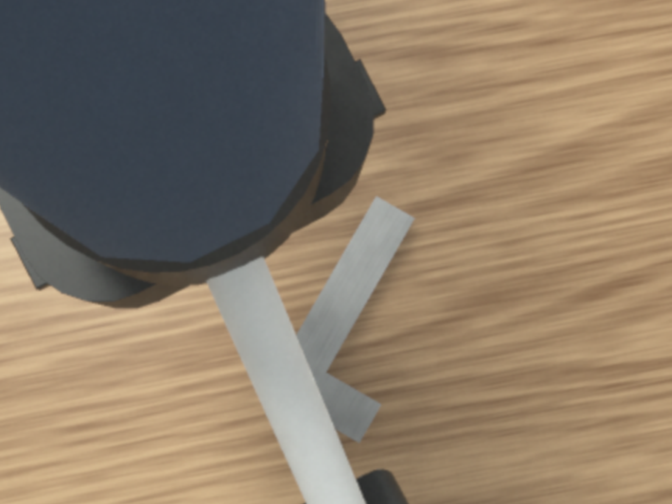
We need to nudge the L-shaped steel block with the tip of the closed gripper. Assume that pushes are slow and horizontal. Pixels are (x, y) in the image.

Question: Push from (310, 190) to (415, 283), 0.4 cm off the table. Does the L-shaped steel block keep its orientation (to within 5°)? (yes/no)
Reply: no
